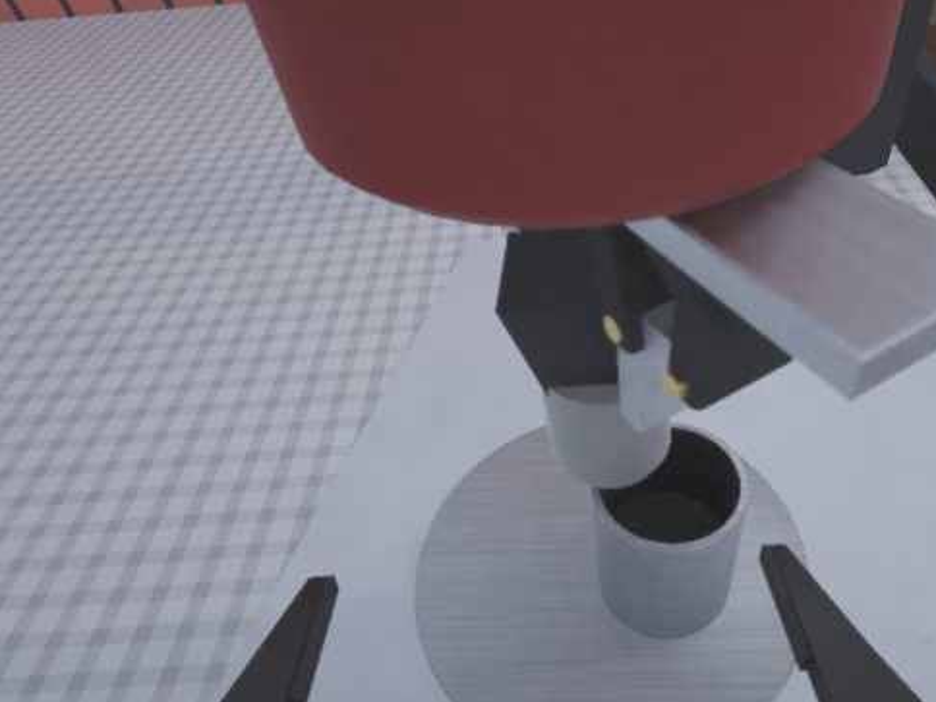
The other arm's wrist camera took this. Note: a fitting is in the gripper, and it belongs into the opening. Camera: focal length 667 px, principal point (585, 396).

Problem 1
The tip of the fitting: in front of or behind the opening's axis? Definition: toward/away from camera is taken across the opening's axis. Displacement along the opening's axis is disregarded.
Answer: Behind

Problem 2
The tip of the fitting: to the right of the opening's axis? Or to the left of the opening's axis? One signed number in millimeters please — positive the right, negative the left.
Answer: -14

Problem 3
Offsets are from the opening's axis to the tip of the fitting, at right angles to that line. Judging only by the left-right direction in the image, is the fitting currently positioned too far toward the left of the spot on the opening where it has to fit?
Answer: Yes

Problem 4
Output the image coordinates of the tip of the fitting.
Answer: (611, 447)

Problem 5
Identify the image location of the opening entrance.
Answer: (668, 481)

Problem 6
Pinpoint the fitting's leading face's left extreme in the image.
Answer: (561, 447)

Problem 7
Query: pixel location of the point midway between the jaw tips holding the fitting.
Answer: (605, 346)

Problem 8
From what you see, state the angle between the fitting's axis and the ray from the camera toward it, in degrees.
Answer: 39

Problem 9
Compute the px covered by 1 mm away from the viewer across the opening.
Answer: 3.5

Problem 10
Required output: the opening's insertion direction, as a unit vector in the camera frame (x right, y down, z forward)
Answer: [0.06, 0.68, 0.73]

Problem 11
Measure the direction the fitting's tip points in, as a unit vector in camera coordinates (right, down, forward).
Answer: [0.08, 0.68, 0.73]

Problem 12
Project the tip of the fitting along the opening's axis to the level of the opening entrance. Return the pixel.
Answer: (611, 452)

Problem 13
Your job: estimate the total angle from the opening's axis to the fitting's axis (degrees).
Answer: 1
